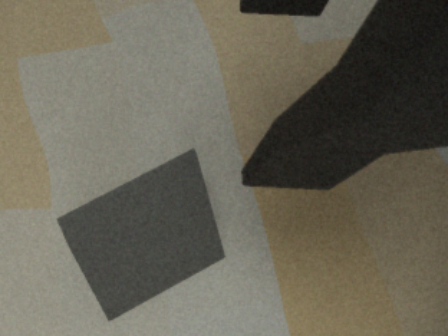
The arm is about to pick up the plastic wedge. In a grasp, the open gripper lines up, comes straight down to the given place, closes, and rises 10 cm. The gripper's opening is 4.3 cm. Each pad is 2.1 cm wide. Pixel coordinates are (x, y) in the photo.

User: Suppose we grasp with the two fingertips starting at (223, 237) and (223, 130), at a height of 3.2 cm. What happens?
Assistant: It slips out of the fingers as they lift.
